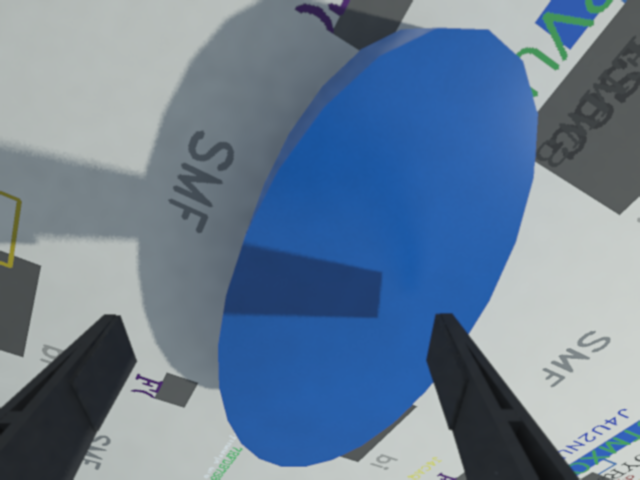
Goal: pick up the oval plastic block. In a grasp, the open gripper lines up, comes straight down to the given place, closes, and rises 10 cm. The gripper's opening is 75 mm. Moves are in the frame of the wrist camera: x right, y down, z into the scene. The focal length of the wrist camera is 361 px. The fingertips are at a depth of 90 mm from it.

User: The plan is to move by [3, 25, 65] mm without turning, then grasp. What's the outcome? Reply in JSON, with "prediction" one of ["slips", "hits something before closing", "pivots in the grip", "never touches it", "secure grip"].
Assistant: {"prediction": "hits something before closing"}

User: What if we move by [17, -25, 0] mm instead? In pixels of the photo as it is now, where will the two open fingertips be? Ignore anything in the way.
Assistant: [199, 237] and [499, 236]

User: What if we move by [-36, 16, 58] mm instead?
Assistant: [116, 339] and [299, 338]

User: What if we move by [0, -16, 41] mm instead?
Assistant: [189, 263] and [395, 263]

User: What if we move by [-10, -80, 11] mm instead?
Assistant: [113, 44] and [381, 43]

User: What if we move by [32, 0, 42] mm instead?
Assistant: [277, 307] and [481, 306]
